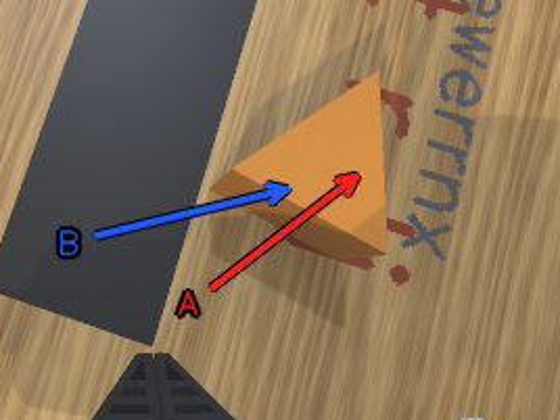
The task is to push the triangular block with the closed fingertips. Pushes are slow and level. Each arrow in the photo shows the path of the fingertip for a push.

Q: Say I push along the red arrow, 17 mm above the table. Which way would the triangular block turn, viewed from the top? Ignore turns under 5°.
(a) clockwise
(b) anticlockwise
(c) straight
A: b
